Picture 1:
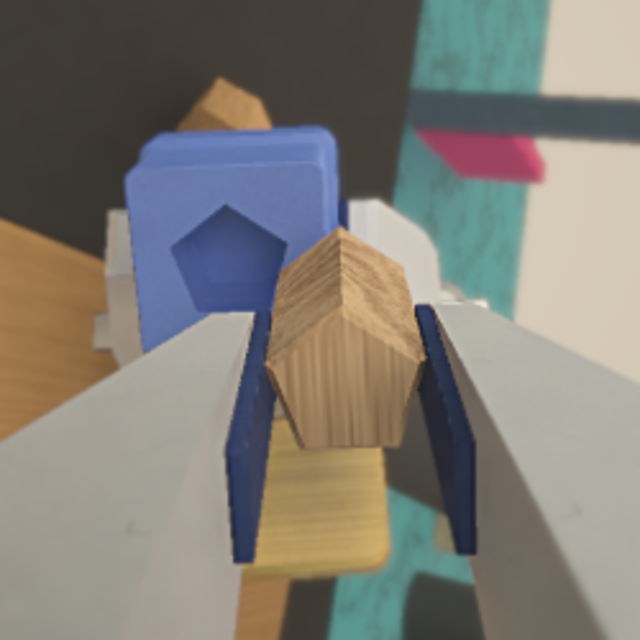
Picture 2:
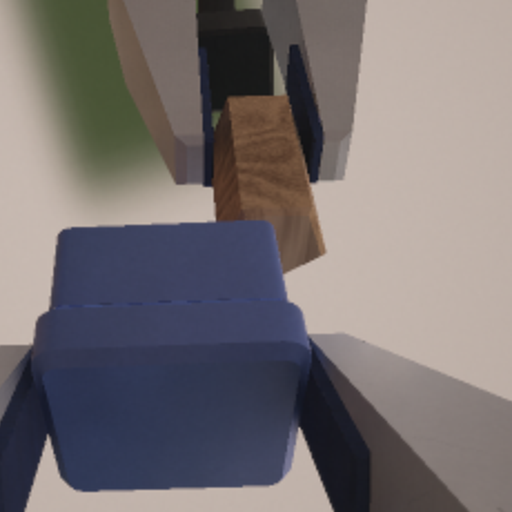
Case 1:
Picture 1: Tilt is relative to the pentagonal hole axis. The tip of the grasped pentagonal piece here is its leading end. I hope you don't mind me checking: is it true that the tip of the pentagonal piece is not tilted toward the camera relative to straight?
Yes

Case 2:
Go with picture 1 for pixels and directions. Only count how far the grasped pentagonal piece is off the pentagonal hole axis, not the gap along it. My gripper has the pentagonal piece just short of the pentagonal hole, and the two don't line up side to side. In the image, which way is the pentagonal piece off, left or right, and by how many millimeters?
Right, 17.5 mm

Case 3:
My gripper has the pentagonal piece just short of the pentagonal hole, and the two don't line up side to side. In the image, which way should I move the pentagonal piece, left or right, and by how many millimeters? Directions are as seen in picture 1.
Left, 17.5 mm
